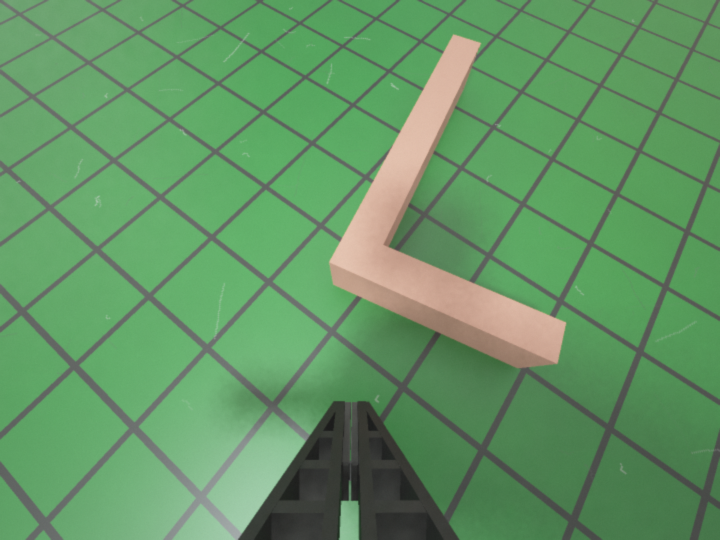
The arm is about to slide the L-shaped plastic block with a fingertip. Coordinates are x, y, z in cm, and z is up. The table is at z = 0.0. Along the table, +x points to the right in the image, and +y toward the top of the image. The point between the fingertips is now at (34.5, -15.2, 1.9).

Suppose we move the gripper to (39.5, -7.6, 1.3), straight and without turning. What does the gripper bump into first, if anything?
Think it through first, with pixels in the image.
Path of the gripper's tip: (351, 415) to (465, 222)
Height above the table: 1.9 cm to 1.3 cm
After 3.7 cm, a finger hits the L-shaped plastic block at (422, 309).
Answer: The L-shaped plastic block
